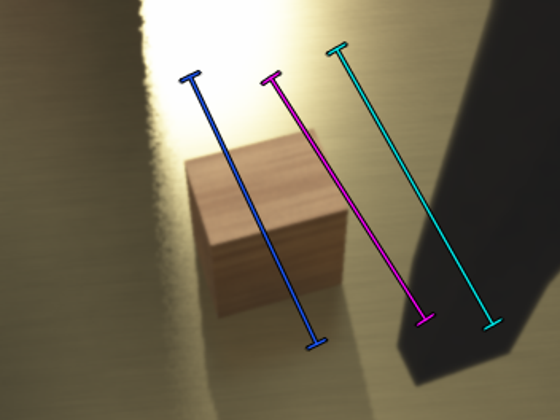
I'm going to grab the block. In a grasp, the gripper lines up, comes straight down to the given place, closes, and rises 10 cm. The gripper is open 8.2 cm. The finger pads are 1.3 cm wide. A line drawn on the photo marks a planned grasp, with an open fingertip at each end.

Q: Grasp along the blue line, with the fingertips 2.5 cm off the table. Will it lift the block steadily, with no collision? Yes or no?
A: Yes
